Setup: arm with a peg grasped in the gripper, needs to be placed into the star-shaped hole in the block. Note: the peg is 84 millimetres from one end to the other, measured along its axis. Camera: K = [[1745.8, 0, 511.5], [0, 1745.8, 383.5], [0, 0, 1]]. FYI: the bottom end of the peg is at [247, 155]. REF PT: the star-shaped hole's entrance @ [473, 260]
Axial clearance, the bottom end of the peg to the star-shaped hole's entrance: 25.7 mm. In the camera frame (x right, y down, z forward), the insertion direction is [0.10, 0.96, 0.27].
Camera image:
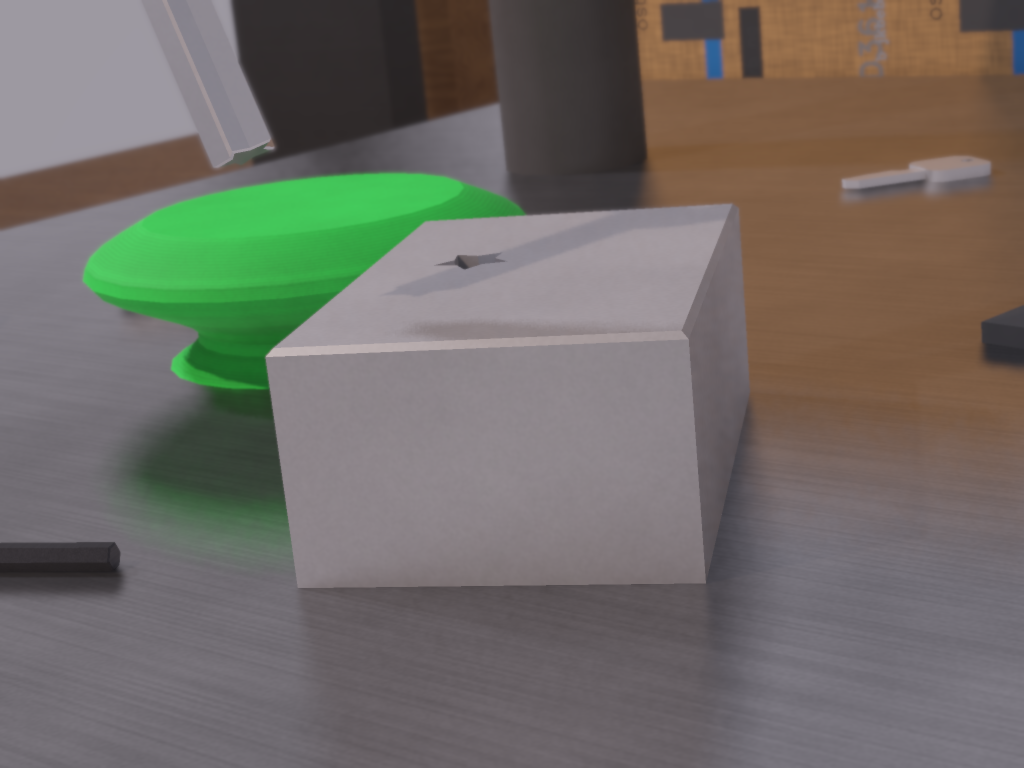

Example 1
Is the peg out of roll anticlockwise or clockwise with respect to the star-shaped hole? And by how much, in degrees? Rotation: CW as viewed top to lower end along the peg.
anticlockwise, 1 degree

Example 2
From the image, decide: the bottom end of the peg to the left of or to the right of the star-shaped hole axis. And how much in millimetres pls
left, 34.6 mm

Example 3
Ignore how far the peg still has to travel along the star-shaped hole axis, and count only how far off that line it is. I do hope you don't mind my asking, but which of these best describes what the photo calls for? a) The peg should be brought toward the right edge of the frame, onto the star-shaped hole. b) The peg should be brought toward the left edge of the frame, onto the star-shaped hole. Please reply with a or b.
a

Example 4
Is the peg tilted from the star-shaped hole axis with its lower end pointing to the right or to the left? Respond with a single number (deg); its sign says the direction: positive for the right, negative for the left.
+16

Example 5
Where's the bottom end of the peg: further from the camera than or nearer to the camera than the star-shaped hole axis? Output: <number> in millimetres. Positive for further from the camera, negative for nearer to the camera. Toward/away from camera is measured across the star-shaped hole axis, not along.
-24.6

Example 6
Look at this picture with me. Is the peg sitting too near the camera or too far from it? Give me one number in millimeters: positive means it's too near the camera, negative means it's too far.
+24.6 mm

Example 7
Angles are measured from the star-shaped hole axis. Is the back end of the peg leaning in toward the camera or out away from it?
away

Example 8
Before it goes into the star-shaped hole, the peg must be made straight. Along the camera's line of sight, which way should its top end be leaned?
Toward the camera
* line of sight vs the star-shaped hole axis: 78 degrees
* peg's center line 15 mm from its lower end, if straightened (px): [233, 58]
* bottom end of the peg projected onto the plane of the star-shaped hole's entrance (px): [269, 316]
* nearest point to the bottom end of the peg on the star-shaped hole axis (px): [457, 113]
